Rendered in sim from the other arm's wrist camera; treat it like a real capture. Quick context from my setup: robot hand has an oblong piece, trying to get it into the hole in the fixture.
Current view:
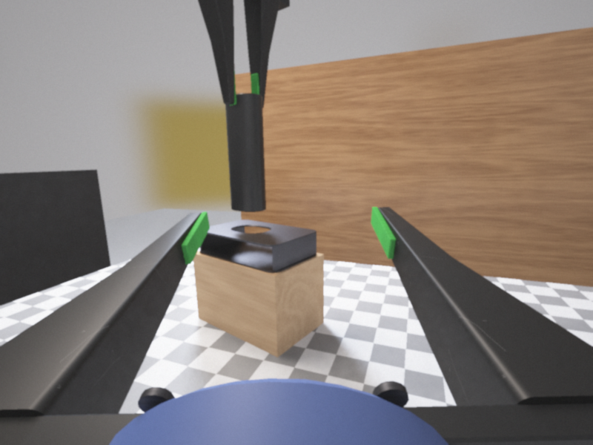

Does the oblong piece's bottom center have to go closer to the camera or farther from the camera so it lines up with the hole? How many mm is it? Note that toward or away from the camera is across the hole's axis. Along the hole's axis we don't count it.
Unclear from this view: probably between 8 mm closer and 12 mm farther. A closer look or another angle would help.
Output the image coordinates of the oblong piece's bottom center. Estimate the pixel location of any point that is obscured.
(248, 209)
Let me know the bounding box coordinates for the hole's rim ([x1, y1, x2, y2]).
[231, 224, 270, 232]
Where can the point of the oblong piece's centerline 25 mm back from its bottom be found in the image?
(247, 184)
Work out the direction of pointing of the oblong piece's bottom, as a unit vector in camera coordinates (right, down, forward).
[0.02, 0.98, 0.20]
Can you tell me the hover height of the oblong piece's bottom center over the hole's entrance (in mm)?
20
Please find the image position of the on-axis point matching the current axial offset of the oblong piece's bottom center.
(250, 209)
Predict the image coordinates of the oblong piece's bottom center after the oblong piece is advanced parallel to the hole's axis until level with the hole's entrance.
(249, 228)
